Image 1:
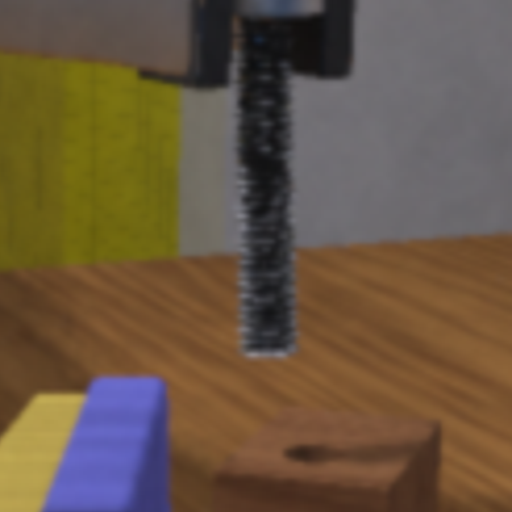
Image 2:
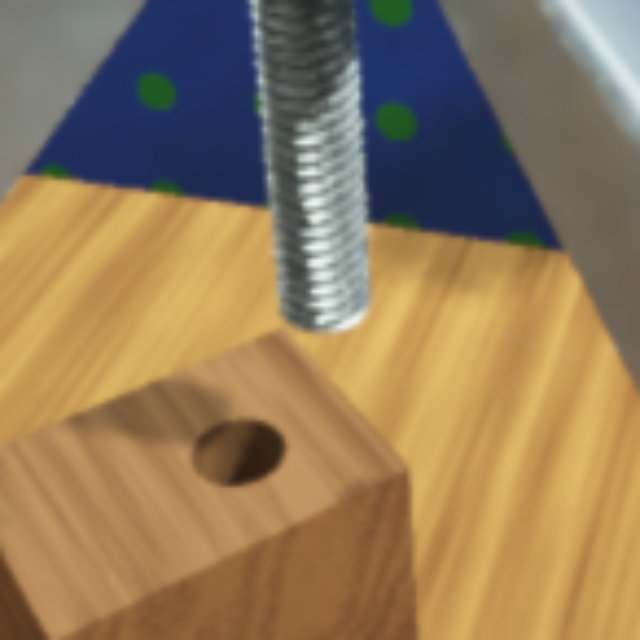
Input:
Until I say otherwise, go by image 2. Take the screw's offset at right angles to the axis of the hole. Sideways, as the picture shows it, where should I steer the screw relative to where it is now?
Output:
Further left

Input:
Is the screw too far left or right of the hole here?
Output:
right

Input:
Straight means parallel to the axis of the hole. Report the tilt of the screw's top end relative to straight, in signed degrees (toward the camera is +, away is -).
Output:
+2°

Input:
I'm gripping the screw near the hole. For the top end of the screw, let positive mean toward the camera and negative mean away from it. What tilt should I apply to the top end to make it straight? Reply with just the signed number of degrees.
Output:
-2

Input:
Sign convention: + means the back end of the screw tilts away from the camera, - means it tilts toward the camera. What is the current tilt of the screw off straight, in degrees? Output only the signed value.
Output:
-2
